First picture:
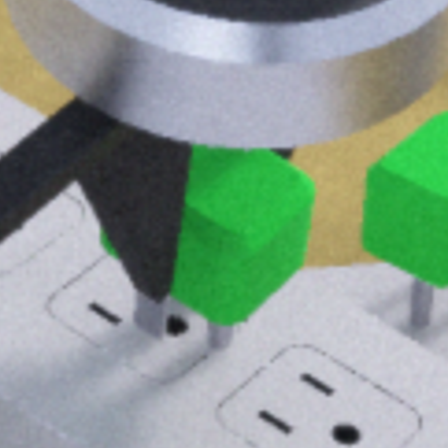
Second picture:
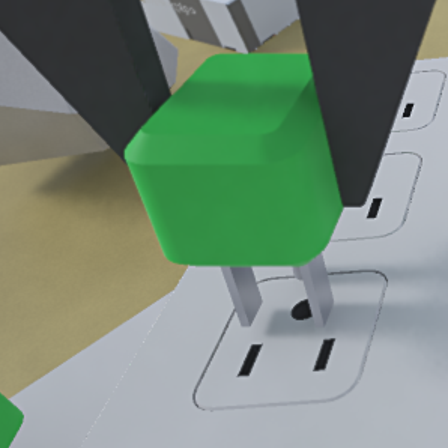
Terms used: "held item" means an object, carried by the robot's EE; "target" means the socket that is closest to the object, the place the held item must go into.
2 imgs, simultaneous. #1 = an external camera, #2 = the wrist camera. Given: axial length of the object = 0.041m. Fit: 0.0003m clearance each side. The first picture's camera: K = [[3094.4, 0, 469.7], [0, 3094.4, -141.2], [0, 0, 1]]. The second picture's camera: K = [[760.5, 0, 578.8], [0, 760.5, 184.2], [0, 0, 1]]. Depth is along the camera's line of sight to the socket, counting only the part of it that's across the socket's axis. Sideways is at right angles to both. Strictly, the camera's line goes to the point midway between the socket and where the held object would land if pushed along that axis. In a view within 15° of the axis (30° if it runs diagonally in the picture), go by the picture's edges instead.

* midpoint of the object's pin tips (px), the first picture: (193, 324)
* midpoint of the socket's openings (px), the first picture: (148, 309)
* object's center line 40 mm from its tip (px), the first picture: (212, 173)
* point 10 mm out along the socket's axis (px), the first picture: (154, 269)
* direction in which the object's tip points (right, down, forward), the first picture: [-0.14, 0.75, 0.65]
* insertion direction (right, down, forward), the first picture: [-0.17, 0.81, 0.56]
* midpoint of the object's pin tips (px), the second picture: (298, 295)
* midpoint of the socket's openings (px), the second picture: (296, 333)
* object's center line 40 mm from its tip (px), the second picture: (242, 98)
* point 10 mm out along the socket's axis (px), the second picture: (276, 292)
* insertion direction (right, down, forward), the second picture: [0.11, 0.80, 0.60]
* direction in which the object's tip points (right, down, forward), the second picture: [0.00, 0.82, 0.57]
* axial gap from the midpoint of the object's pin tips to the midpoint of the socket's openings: 0.8 mm
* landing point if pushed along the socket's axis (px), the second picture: (299, 298)
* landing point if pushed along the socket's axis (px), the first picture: (192, 327)
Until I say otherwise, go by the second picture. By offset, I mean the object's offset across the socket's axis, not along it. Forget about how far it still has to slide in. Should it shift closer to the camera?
Yes
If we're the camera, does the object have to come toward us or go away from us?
toward us
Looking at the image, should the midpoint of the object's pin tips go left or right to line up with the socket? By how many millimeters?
left, 2.9 mm
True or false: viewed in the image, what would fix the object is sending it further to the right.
False
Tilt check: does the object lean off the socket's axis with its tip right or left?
left
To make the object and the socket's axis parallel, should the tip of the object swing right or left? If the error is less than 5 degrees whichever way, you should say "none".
right
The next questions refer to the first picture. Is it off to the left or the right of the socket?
right
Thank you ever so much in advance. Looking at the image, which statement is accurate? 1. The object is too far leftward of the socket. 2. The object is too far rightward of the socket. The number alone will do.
2
